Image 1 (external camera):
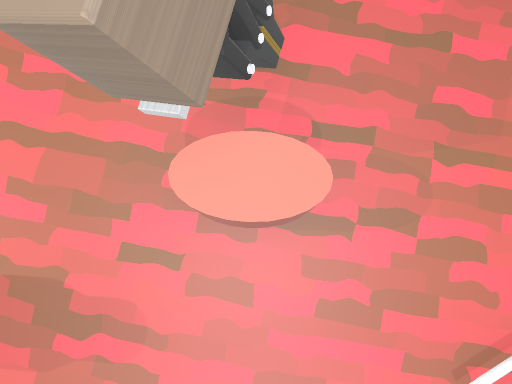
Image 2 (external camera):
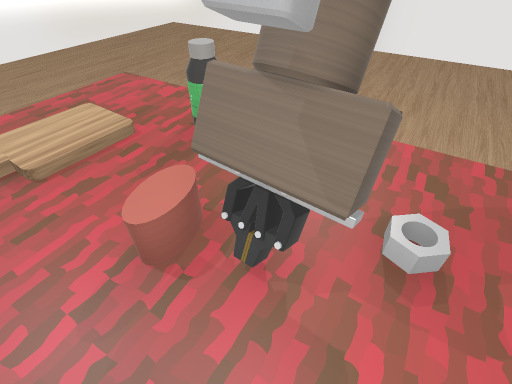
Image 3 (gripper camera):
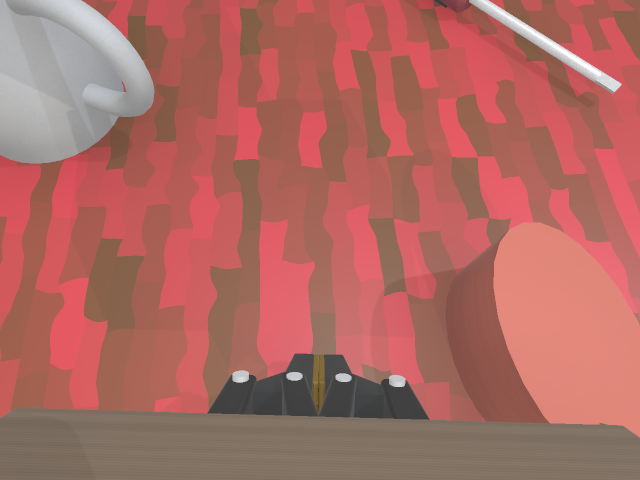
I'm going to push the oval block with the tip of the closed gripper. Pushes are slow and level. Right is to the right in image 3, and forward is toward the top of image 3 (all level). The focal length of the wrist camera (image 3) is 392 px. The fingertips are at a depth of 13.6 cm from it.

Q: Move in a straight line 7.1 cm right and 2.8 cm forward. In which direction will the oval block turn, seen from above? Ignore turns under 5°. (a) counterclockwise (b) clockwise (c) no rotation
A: b
